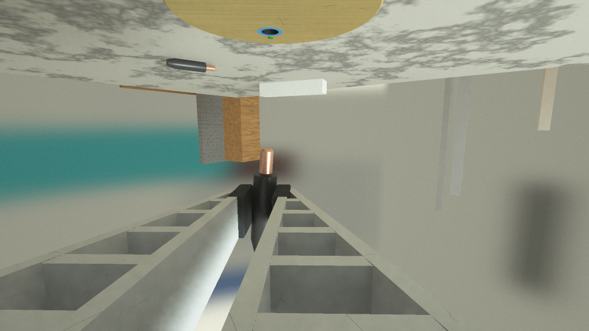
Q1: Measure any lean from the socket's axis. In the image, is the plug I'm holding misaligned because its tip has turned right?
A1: Yes
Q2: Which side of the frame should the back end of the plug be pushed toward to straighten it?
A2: Right
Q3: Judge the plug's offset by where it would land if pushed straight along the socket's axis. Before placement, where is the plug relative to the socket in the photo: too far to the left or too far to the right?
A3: It's too far to the left.
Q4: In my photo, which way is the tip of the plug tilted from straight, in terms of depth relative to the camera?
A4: Toward the camera
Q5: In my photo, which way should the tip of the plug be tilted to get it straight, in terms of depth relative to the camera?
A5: Away from the camera
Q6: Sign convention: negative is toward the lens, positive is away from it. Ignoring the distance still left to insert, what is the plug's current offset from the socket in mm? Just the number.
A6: 7.2
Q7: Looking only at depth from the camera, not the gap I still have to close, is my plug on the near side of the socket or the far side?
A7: It's on the far side.
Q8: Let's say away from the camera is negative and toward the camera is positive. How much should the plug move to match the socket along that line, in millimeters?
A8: +7.2 mm
